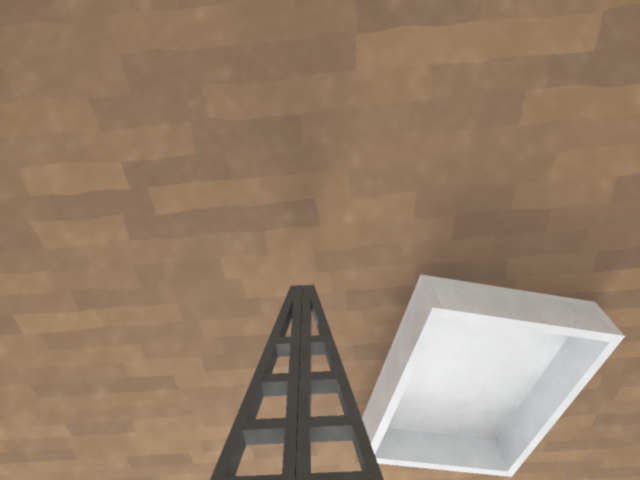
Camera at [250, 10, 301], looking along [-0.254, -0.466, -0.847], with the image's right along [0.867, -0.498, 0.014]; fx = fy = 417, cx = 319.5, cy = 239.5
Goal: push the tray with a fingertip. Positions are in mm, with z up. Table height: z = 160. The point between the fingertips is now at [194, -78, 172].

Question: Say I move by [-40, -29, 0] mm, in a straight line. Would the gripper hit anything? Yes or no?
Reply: No

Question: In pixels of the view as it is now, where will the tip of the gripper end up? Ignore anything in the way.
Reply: [259, 369]

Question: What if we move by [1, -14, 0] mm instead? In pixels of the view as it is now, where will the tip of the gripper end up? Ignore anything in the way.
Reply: [322, 312]

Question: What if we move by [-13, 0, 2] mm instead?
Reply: [274, 306]
